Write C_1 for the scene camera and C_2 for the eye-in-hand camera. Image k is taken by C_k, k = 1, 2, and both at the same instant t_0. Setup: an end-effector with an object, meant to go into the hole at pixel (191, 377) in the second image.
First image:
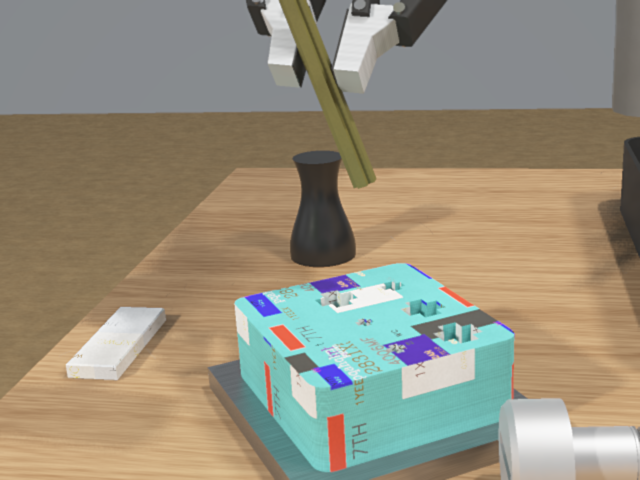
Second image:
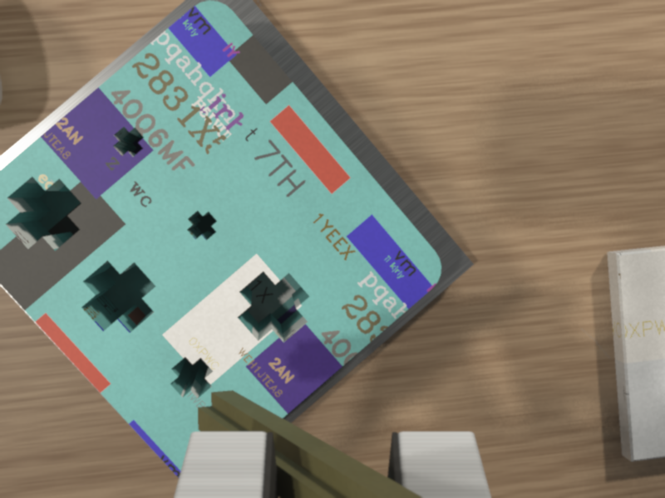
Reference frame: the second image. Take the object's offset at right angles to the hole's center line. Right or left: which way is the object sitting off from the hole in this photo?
right

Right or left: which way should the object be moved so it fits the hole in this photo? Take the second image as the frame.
left

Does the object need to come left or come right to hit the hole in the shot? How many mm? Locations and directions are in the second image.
Left, 9.2 mm

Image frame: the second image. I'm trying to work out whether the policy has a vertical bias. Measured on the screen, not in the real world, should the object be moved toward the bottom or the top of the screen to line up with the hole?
Bottom

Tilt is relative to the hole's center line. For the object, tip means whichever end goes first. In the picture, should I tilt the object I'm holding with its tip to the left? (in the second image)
No

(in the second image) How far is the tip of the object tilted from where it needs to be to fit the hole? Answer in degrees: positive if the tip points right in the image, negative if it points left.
-19°

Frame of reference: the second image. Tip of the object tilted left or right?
Left

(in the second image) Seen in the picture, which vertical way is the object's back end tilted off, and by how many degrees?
Up, 3°

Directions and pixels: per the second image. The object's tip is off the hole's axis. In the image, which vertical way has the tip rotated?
Down
